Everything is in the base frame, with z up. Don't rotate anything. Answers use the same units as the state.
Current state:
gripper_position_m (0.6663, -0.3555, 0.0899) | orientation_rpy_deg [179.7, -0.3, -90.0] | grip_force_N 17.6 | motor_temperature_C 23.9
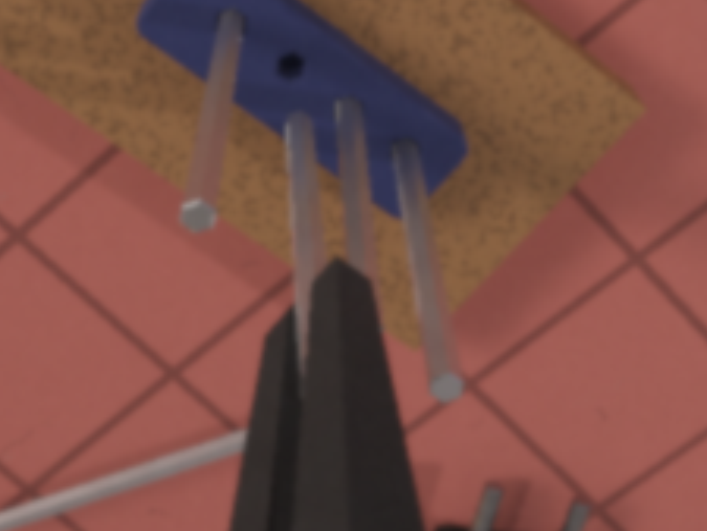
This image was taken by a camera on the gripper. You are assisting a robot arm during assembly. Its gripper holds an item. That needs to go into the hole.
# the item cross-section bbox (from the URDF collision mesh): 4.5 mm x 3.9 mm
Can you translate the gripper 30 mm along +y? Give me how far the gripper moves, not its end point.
(0.0000, 0.0300, 0.0000)
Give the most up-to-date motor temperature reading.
23.9 C
